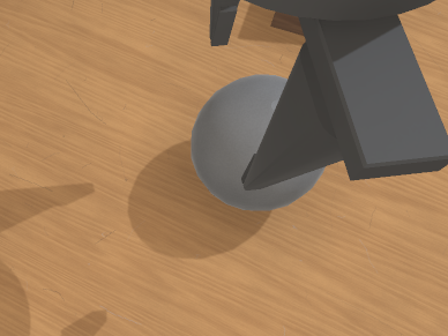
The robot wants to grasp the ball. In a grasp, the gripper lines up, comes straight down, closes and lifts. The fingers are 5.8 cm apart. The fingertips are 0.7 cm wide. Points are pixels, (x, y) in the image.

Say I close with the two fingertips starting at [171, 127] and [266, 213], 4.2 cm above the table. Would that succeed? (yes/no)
no
